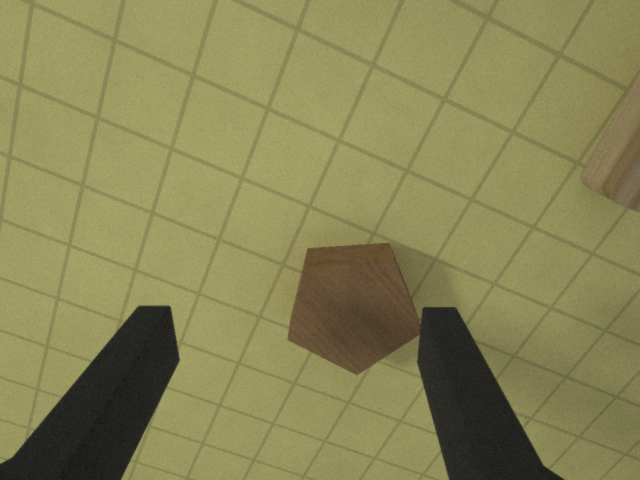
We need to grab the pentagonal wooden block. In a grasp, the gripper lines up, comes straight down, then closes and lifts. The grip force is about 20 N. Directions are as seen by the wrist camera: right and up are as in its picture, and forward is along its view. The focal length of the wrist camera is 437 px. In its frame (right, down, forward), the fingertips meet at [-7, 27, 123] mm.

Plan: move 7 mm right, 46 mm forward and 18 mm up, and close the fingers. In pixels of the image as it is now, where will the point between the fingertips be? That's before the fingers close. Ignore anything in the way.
[321, 263]

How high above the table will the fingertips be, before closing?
7 mm

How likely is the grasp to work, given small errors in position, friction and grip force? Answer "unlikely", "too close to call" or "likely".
likely
